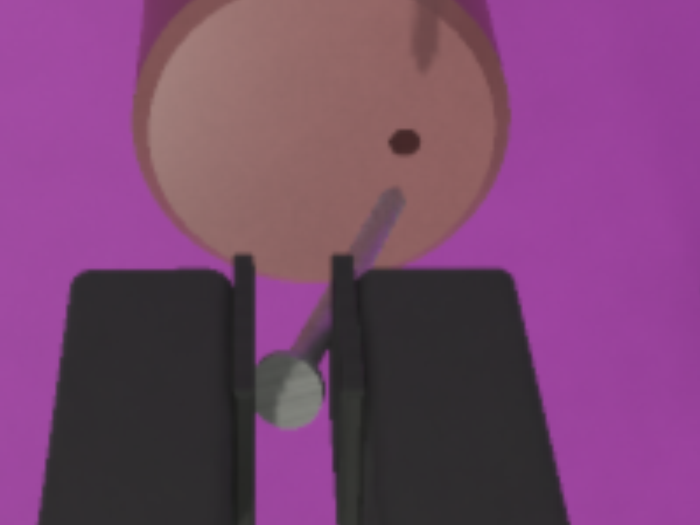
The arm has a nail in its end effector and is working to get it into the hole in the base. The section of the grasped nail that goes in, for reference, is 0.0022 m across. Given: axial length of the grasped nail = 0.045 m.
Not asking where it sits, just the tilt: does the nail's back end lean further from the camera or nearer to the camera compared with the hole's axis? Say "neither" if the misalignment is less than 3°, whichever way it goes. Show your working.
Leading end at (398, 189)
30 mm back along its center line: (331, 309)
If it were straight, that would be at (427, 417)
The difference has a component of 101.5 px nearer to the camera
At about 11.38 px/mm, that's 101.5 / 11.38 = 8.9 mm
Its back end leans asin(8.9 / 30) = 17° that way, so its leading end points further from the camera
Final answer: nearer
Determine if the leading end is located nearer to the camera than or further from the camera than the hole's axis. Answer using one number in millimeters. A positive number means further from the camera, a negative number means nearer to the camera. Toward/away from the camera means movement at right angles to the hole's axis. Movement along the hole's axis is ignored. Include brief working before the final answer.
Leading end at (398, 189), hole at (405, 142)
Gap along the axis ≈ 10.5 mm
Pushed straight in, it lands at (390, 126)
Its miss has a component of 18.2 px nearer to the camera
Scale that way ≈ 9.4 px/mm
Offset = 18.2 / 9.4 = 1.9 mm
Final answer: -1.9
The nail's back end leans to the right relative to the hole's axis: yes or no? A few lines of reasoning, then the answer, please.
Leading end at (398, 189)
30 mm back along its center line: (331, 309)
If it were straight, that would be at (427, 417)
The difference has a component of 80.9 px to the left
At about 13.76 px/mm, that's 80.9 / 13.76 = 5.9 mm
Its back end leans asin(5.9 / 30) = 11° that way, so its leading end points to the right
Final answer: no
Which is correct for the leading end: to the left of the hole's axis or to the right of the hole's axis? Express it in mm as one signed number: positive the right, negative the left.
-1.1
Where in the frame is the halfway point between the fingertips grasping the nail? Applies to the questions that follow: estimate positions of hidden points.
(291, 326)
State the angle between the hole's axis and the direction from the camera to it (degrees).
32°
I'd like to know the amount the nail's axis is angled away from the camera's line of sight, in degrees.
19°
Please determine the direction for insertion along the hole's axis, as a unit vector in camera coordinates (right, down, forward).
[-0.02, -0.35, 0.94]
